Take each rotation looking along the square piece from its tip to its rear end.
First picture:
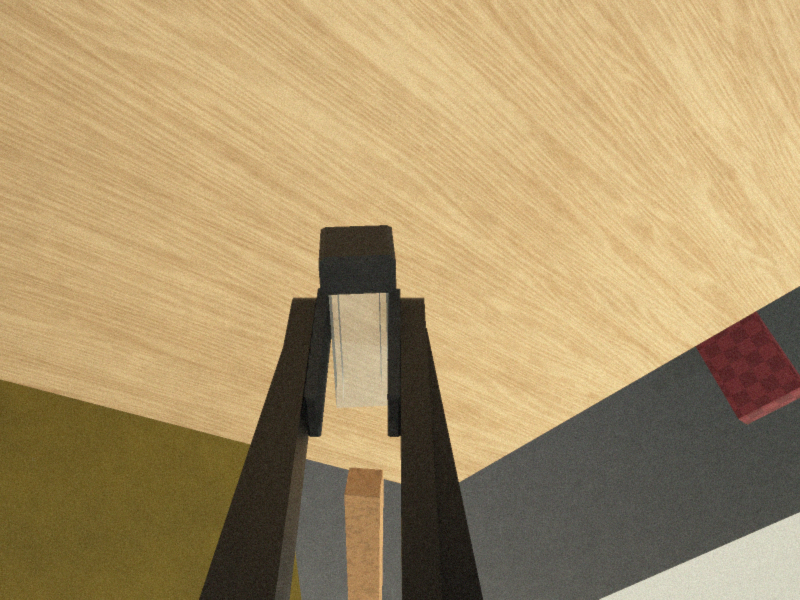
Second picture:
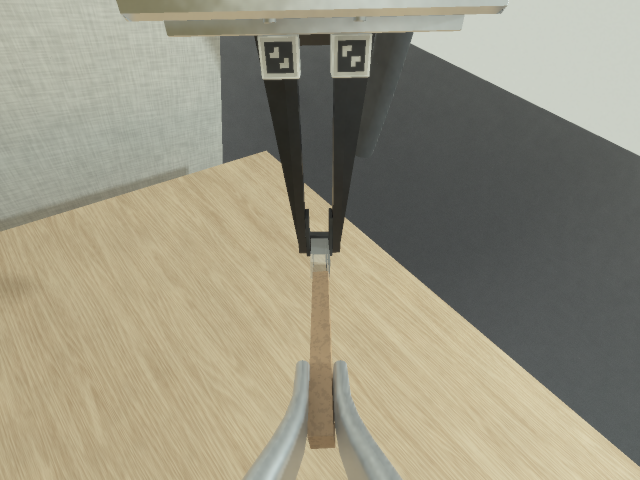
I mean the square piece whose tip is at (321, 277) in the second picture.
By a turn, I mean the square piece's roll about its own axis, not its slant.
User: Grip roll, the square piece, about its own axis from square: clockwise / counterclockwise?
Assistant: Clockwise

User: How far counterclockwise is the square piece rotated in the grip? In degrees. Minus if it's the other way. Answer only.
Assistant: -6
